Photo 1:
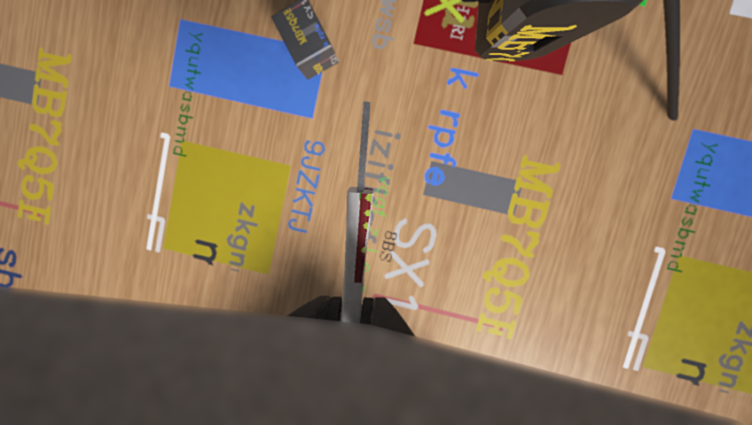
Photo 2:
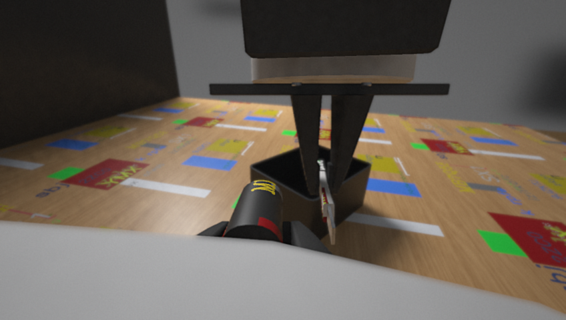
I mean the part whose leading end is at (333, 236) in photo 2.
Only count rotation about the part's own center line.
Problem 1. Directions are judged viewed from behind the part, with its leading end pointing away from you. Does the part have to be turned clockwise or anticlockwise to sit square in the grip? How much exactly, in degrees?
Anticlockwise, 3°
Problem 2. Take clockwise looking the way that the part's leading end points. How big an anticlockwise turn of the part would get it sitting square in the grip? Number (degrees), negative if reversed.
3
